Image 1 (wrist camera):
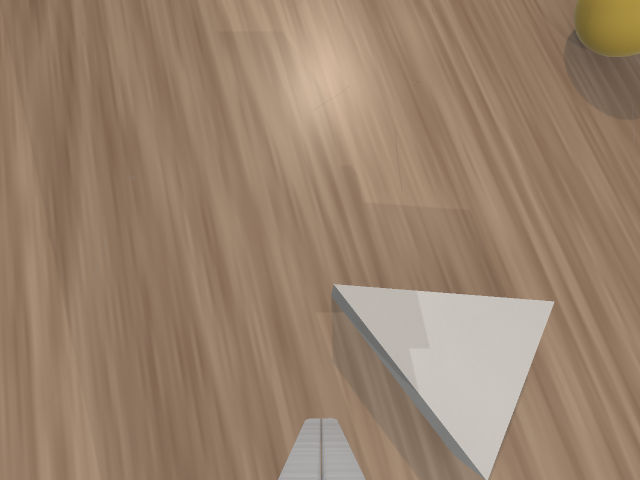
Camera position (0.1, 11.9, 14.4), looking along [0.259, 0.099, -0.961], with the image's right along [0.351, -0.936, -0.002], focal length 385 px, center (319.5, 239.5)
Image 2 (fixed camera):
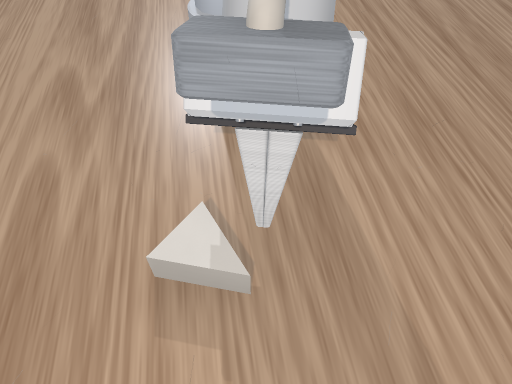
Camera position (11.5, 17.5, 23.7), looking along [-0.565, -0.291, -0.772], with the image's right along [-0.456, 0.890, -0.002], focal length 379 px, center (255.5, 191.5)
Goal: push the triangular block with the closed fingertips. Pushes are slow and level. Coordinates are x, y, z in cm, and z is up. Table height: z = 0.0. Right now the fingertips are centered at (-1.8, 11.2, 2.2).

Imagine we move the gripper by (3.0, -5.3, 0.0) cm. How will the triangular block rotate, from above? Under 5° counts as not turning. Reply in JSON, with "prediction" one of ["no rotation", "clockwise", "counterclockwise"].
{"prediction": "counterclockwise"}

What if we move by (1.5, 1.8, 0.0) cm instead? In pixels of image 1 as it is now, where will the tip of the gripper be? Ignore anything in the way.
(283, 352)
